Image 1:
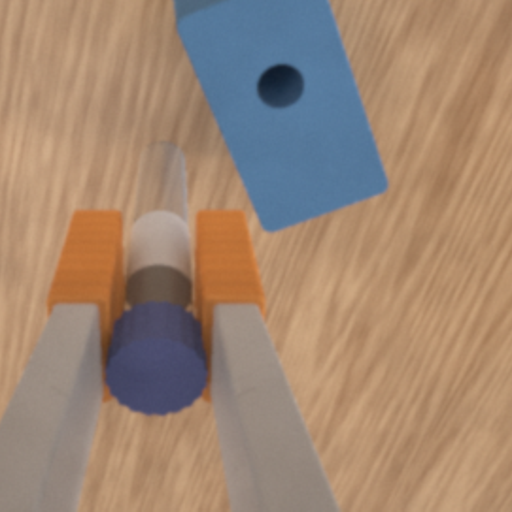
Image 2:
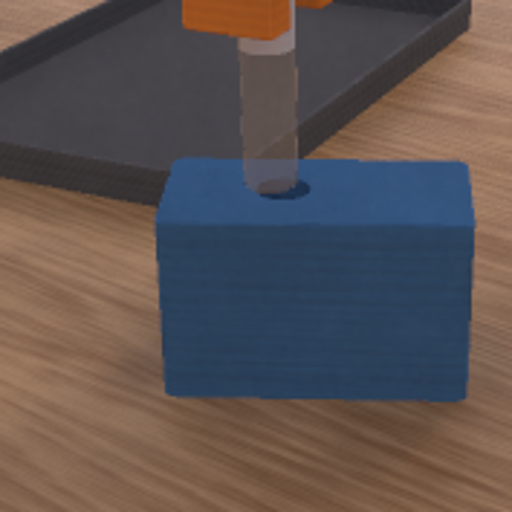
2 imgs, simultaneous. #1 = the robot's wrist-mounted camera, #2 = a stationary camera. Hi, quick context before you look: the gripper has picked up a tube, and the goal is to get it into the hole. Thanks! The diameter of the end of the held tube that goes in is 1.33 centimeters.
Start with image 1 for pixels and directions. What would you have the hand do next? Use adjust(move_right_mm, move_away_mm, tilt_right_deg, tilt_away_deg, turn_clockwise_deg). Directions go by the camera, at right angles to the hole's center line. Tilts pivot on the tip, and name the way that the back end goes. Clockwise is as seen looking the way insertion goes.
adjust(40.8, -4.6, 1, 0, 0)
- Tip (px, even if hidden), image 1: [162, 160]
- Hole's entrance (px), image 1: [280, 86]
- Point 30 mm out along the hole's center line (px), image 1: [306, 126]
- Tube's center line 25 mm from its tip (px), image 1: [160, 209]
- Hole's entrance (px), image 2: [283, 189]
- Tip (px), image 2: [271, 184]
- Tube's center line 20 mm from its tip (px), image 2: [268, 107]
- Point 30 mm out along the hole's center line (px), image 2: [281, 84]
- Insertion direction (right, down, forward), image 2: [0.01, 0.88, 0.47]
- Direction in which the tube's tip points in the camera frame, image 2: [0.02, 0.87, 0.48]
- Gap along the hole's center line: 18.6 mm
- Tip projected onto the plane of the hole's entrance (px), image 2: [272, 252]
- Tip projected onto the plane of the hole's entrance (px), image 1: [162, 132]
